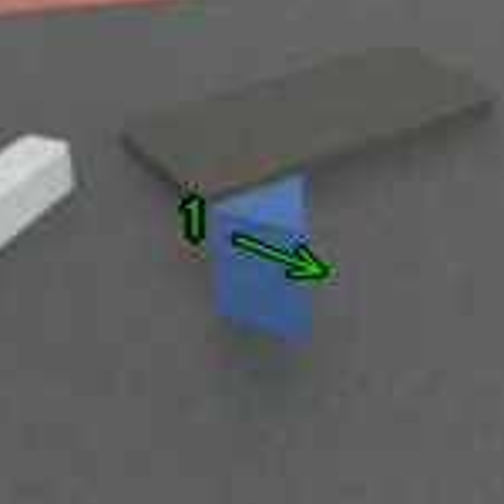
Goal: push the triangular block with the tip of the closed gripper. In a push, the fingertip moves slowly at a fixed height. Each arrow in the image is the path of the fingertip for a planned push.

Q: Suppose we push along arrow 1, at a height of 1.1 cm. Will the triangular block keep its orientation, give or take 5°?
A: No
